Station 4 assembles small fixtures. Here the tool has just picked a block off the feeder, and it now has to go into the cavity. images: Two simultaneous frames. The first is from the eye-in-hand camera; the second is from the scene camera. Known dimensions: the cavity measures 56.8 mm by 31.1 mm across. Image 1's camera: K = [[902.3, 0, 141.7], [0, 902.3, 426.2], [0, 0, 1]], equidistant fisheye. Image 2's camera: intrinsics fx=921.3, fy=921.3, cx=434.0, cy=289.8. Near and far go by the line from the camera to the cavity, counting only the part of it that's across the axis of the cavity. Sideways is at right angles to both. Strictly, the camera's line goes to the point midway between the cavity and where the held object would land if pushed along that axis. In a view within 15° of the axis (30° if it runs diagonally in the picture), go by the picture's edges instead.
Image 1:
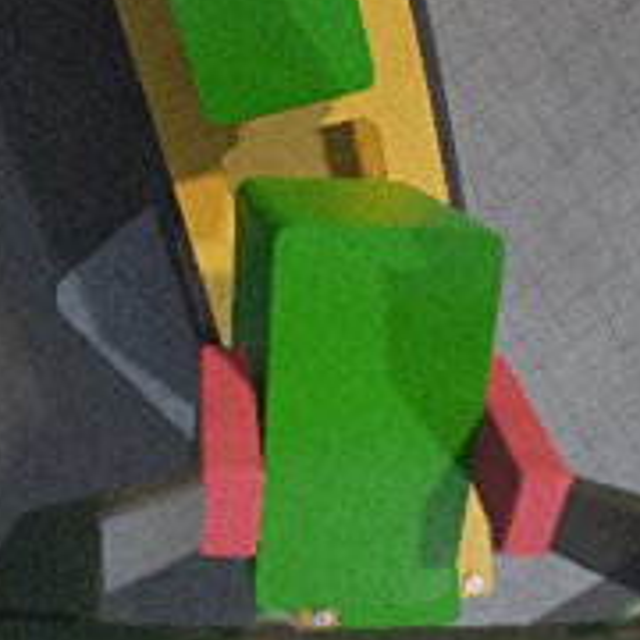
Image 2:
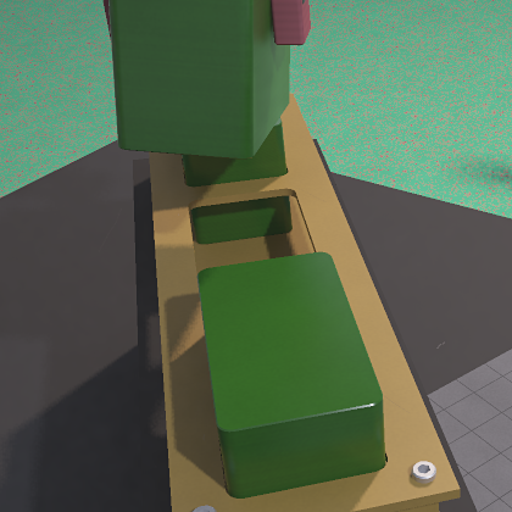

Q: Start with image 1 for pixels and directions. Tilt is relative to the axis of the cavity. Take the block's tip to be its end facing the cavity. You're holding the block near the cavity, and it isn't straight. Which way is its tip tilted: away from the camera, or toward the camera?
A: away
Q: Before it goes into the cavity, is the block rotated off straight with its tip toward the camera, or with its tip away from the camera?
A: It's rotated with its tip away from the camera.
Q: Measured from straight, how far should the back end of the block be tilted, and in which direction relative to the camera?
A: 7°, away from the camera
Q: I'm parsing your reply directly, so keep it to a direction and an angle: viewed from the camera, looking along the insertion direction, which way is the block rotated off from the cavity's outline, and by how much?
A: clockwise 17°
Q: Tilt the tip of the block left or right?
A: Right
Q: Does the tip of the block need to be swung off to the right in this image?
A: Yes.
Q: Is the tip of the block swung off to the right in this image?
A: No.
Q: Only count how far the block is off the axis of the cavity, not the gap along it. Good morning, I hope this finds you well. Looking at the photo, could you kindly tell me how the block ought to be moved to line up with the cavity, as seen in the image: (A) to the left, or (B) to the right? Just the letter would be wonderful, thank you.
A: B
